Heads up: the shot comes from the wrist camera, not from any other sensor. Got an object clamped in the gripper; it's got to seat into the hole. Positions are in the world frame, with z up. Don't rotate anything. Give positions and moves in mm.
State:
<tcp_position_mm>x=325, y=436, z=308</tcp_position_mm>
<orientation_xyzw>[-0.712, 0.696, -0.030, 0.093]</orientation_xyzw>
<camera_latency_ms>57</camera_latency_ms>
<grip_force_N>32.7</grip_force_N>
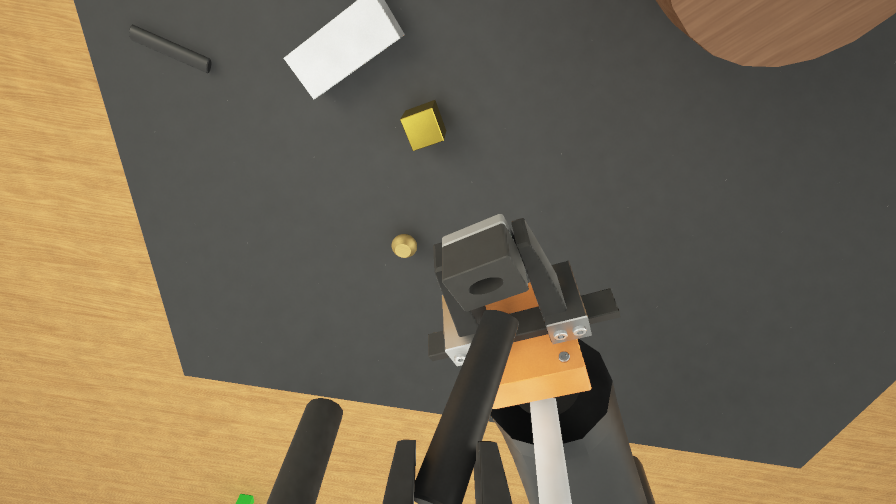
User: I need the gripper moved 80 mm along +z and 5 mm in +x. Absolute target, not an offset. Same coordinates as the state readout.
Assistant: x=330, y=436, z=388

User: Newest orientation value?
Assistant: [-0.712, 0.696, -0.030, 0.093]
